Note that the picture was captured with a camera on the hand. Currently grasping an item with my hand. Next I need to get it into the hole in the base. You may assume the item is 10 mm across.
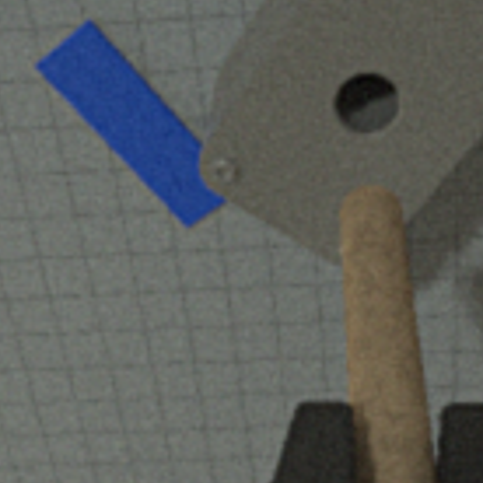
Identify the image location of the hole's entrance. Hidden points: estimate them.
[368, 105]
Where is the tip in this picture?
[371, 212]
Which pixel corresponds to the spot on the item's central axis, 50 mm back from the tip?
[388, 404]
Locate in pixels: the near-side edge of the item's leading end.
[369, 185]
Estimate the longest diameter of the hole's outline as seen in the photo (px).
64 px
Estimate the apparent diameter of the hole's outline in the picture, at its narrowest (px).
59 px
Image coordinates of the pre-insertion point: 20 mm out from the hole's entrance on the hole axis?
[370, 154]
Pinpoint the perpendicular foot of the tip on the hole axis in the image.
[371, 200]
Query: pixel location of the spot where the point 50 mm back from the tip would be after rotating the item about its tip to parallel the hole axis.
[378, 407]
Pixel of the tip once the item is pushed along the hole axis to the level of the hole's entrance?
[367, 116]
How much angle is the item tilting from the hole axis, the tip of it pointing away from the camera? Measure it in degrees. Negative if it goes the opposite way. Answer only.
0
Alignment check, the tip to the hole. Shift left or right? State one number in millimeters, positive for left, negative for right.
-0.2
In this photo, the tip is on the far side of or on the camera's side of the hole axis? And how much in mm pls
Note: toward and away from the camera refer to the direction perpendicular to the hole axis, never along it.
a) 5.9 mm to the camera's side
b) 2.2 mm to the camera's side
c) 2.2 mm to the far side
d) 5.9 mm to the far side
c
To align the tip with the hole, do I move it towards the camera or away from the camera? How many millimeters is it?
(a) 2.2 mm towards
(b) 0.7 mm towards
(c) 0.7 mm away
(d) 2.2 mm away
a
